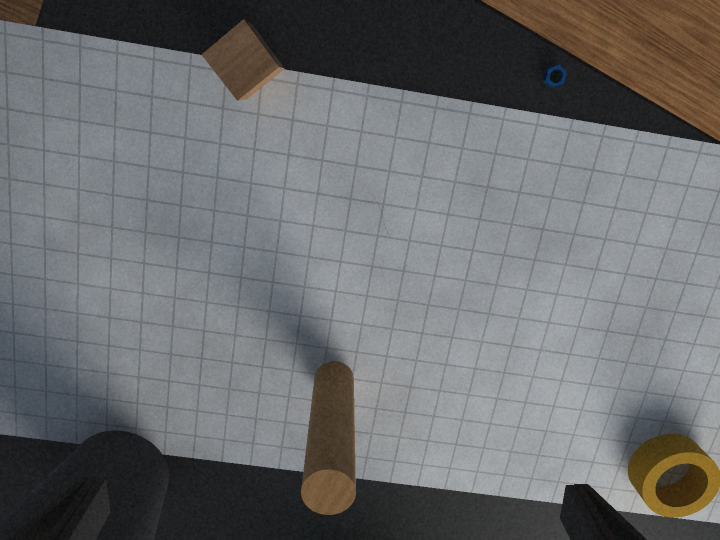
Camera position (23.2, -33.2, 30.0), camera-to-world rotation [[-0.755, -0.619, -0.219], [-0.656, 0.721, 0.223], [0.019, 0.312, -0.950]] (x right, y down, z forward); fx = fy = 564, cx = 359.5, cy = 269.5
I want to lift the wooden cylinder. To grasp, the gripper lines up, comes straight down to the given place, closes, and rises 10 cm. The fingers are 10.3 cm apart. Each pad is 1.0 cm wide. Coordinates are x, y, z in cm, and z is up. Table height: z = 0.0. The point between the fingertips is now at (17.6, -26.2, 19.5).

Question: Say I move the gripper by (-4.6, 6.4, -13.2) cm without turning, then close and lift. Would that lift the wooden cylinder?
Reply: Yes.

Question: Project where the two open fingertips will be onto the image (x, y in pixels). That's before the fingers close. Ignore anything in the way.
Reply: (224, 440) and (433, 443)

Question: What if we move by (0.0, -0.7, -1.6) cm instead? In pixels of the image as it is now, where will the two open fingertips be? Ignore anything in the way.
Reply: (150, 432) and (559, 439)
